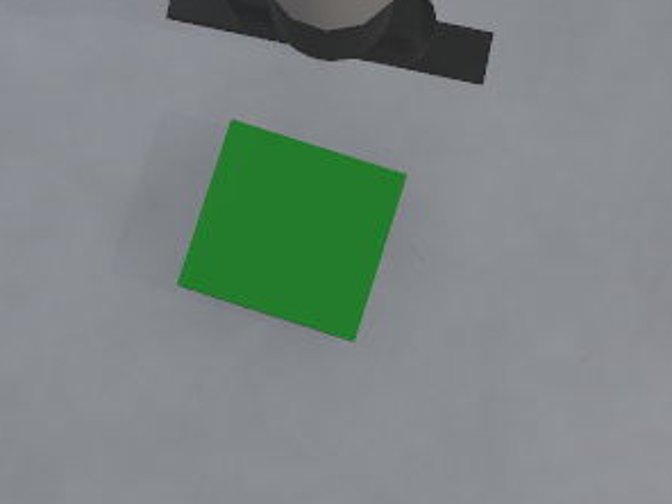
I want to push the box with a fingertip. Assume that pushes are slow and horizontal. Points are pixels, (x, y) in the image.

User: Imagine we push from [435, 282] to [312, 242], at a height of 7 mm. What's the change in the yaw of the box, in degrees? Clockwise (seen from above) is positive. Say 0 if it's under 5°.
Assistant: 0
